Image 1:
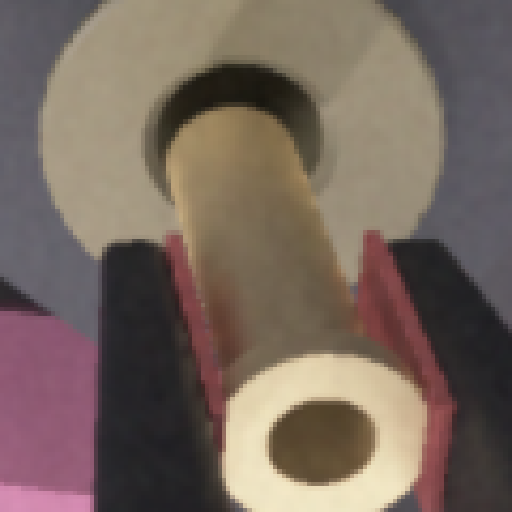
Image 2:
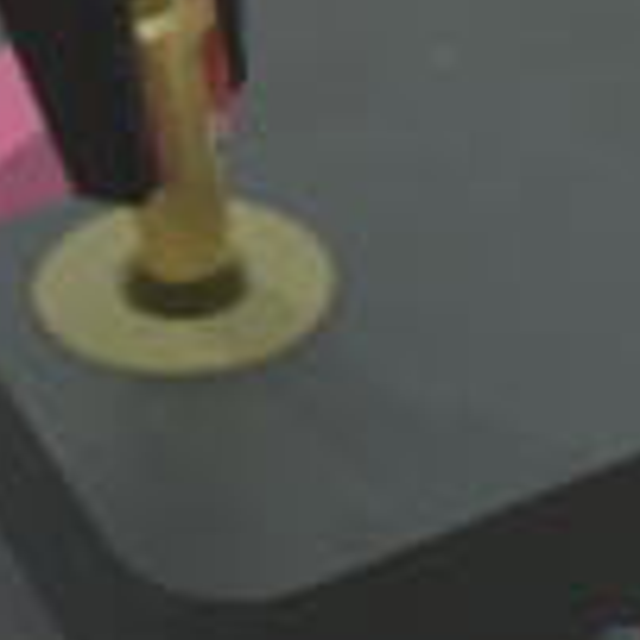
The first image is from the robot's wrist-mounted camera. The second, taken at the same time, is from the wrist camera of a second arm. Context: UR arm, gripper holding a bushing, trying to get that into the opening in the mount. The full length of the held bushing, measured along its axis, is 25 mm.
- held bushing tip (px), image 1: (231, 162)
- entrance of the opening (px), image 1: (240, 144)
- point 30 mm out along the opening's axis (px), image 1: (296, 439)
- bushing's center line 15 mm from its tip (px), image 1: (279, 312)
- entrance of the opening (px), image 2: (185, 276)
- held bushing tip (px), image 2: (188, 250)
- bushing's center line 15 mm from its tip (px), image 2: (159, 111)
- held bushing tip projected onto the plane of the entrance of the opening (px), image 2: (189, 272)
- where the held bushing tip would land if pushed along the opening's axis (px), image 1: (228, 144)

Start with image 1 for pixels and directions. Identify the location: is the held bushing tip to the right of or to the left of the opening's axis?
left

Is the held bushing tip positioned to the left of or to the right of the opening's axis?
left

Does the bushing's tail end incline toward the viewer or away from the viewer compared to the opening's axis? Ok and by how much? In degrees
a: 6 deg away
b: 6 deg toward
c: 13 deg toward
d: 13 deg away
a

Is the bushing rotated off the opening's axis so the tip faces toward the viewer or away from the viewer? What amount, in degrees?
toward, 6 deg

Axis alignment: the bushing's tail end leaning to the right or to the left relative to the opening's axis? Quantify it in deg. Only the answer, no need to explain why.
right, 5 deg

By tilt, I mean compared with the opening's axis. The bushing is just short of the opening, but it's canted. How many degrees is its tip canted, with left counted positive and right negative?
+5°

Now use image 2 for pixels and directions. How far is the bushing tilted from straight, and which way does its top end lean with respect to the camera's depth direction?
3 degrees, top end toward the camera

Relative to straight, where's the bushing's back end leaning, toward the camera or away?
It's leaning toward the camera.
